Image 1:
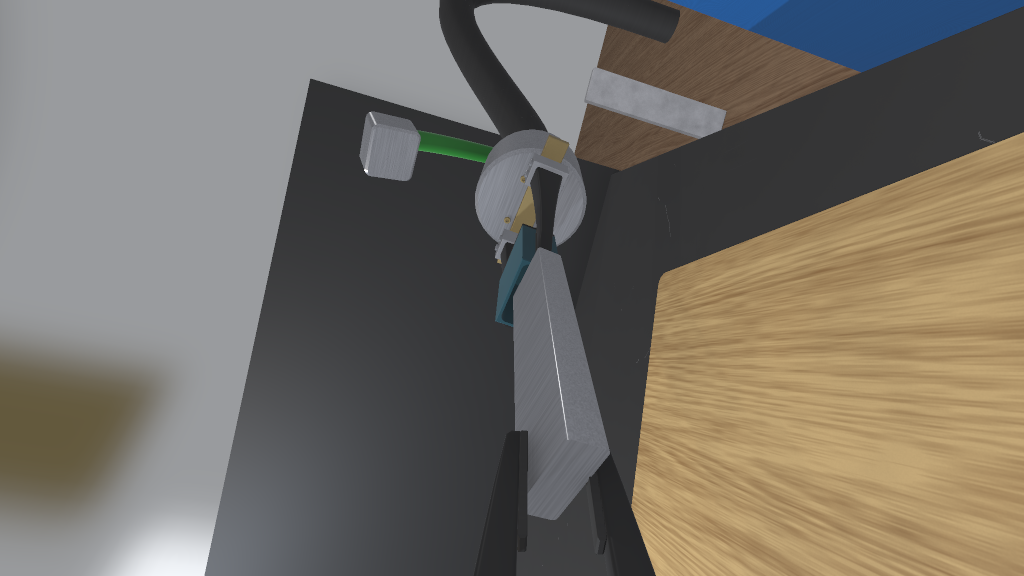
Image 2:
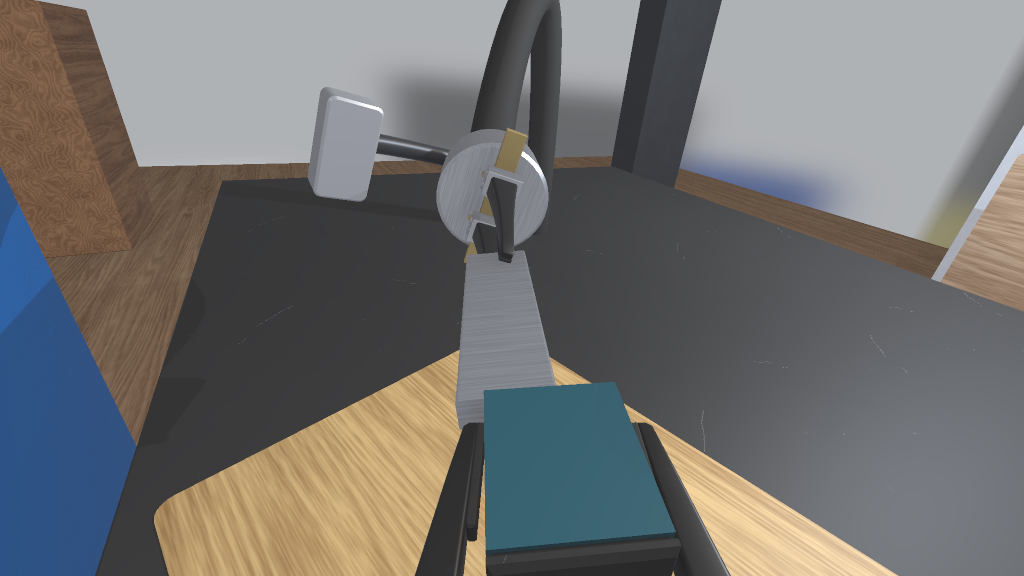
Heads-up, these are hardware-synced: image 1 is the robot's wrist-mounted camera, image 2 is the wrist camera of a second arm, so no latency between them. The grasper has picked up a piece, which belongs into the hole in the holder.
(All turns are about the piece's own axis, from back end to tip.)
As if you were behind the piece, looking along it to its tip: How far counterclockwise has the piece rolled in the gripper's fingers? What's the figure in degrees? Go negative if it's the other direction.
-22.8
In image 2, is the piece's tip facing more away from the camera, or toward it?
toward
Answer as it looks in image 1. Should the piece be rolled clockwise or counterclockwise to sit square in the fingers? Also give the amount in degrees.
counterclockwise, 22.8°
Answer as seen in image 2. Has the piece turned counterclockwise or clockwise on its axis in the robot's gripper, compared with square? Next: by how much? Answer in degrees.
counterclockwise, 22.8°
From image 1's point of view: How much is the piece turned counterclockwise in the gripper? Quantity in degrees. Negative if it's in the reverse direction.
-22.8
